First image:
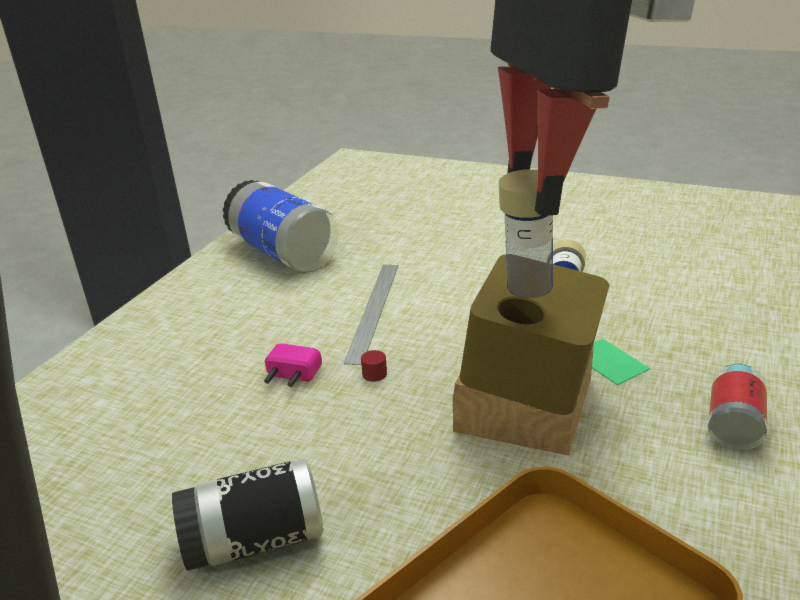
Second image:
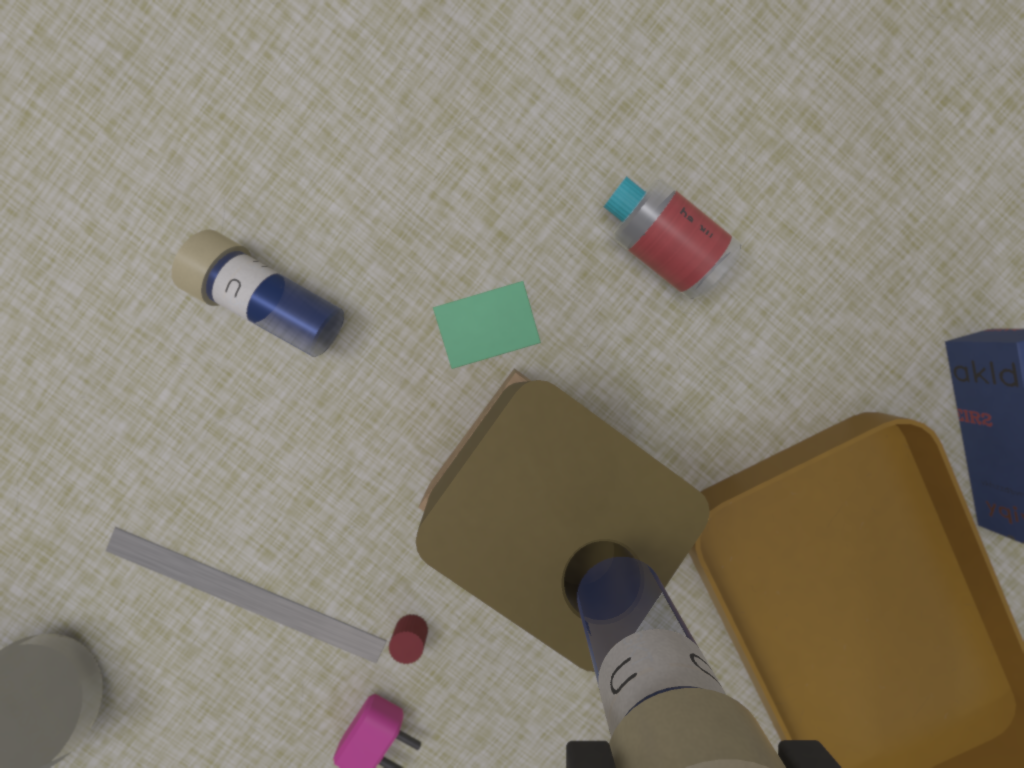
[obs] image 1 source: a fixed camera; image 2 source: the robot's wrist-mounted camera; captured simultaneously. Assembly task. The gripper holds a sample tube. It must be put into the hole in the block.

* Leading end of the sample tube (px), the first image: x=529, y=287
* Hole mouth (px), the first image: x=521, y=309
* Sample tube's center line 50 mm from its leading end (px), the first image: x=528, y=213
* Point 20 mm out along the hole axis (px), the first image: x=526, y=283
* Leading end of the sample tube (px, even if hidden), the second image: x=619, y=594
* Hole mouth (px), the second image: x=603, y=581
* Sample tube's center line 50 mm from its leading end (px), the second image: x=675, y=733
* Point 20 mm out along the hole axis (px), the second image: x=622, y=607
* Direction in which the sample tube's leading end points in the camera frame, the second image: [-0.02, -0.16, 0.99]
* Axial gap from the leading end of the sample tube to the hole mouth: 17 mm
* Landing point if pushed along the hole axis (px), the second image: x=603, y=574
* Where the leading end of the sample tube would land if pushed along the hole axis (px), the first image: x=525, y=309
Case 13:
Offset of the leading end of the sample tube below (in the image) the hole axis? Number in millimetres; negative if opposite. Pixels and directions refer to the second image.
-3
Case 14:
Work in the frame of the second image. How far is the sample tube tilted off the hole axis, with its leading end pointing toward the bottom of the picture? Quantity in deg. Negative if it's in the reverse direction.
-10
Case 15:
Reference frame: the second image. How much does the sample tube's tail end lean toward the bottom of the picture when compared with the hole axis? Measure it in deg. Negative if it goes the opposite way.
10
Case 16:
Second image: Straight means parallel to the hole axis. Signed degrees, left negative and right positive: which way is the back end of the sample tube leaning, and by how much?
-5°
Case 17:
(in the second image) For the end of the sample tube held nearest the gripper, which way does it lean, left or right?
left
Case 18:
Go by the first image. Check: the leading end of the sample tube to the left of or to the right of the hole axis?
Right
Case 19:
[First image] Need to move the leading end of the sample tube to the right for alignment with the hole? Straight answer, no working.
No
